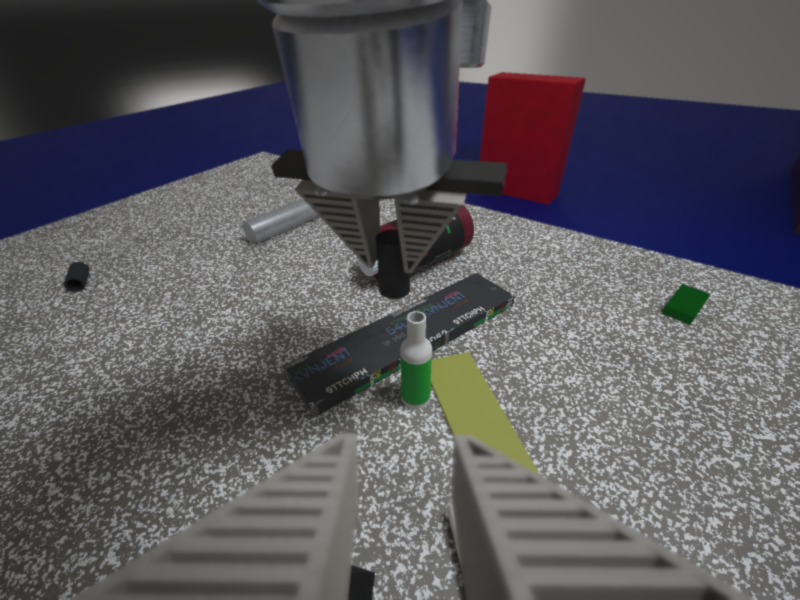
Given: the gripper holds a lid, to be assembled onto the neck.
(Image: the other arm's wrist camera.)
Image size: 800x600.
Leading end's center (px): (394,290)
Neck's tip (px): (416,317)
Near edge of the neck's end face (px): (416,323)
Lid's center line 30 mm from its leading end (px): (392,237)
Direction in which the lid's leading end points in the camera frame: [0.04, 0.79, 0.61]
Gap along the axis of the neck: 19.4 mm
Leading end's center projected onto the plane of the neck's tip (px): (395,318)
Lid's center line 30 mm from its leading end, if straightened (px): (392,238)

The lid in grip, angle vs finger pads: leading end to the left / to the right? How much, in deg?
0 deg
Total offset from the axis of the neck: 11.4 mm
